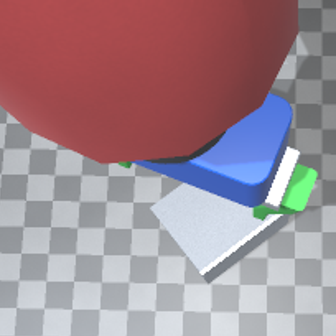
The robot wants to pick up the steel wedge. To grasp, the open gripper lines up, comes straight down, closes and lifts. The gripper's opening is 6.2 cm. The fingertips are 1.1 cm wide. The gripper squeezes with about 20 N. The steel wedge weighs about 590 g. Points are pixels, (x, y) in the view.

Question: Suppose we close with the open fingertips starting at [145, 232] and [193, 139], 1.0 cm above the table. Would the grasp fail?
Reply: Yes
